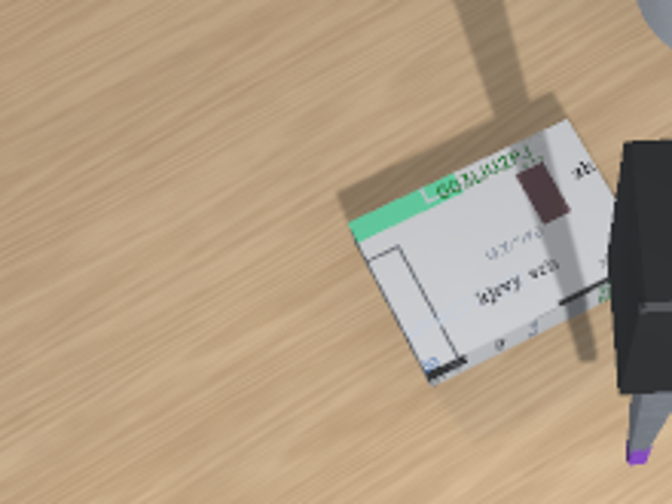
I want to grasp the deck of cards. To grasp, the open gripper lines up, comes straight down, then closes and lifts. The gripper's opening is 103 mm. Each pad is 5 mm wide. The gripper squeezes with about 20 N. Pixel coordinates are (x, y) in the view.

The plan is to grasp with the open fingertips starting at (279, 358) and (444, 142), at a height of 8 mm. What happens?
A finger catches its edge, and pushes it aside.
